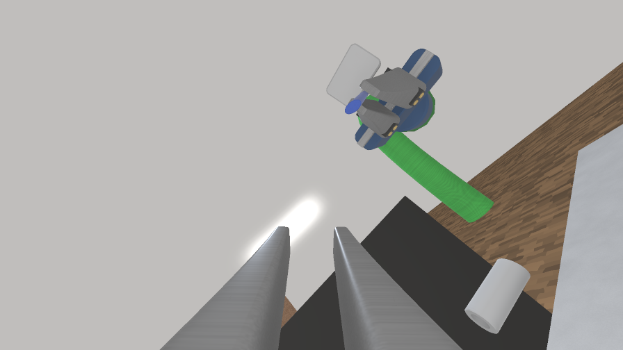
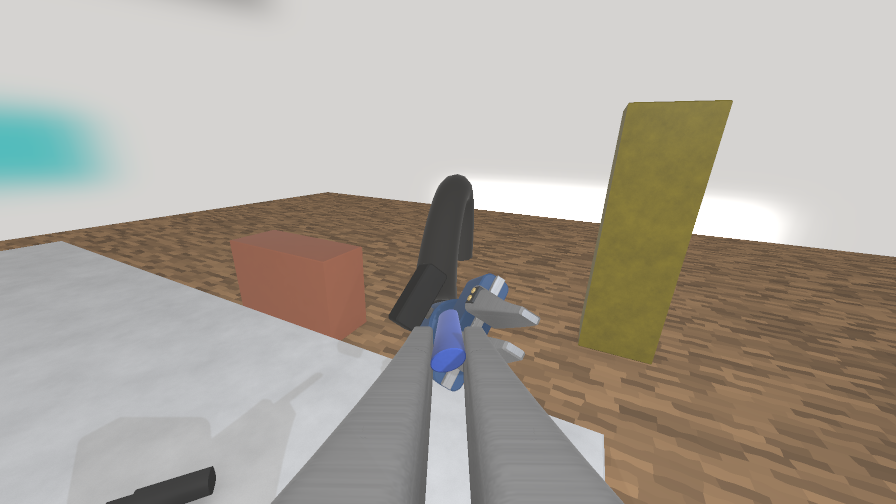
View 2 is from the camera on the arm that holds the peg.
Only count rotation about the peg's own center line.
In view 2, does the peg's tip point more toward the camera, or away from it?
Away

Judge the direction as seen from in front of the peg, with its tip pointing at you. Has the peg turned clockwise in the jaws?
Yes

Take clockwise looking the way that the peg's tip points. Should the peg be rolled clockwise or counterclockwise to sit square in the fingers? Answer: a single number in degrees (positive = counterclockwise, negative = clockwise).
-20

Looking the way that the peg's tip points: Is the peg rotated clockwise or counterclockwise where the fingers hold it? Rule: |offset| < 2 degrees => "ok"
Counterclockwise
